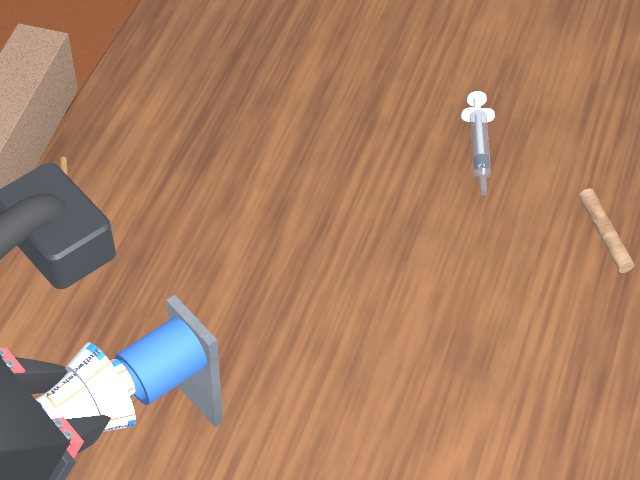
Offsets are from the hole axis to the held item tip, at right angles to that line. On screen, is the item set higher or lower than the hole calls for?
higher
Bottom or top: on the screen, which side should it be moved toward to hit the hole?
bottom
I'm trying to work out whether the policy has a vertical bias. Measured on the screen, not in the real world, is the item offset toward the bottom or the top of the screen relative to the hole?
Top
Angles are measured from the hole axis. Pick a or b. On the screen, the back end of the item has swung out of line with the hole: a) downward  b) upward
b
